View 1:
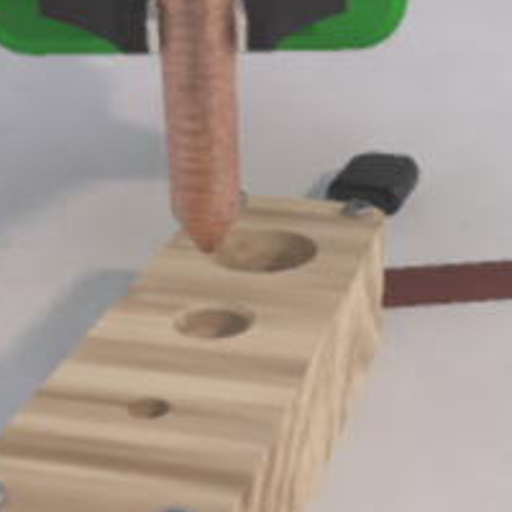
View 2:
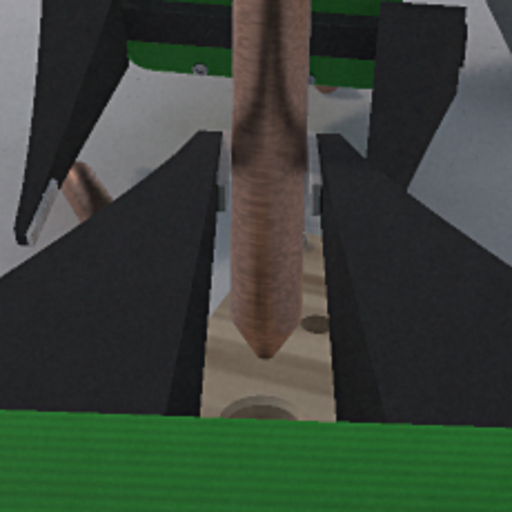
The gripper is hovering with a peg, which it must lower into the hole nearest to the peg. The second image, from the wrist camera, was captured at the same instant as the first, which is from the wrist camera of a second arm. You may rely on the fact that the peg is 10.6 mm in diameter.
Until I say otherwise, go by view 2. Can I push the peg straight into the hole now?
Yes. It's lined up and straight, so slide it straight in.
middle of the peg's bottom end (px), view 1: (207, 249)
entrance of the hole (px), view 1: (211, 319)
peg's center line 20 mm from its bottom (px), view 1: (201, 117)
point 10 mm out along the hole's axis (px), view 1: (208, 260)
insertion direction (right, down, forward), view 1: [-0.01, 0.82, 0.57]
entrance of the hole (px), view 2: (263, 424)
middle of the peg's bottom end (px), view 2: (265, 353)
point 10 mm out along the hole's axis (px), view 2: (264, 365)
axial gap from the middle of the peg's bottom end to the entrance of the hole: 11.8 mm
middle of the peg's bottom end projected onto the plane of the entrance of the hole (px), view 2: (263, 423)
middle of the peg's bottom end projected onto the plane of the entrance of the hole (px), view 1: (211, 320)
